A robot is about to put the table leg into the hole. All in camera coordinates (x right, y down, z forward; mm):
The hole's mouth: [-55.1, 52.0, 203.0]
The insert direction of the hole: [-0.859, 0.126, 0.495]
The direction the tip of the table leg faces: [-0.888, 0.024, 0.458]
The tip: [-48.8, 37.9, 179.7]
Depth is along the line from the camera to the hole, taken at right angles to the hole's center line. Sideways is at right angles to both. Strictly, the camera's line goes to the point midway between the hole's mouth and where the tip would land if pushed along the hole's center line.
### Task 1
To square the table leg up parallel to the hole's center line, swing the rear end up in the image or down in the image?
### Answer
Up
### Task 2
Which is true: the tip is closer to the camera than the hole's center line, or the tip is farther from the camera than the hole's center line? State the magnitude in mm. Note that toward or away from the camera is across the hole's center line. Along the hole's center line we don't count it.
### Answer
Closer, 19.0 mm
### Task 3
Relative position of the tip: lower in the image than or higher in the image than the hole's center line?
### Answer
Higher
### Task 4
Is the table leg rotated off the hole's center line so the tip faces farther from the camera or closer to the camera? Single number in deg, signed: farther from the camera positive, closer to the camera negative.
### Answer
-4
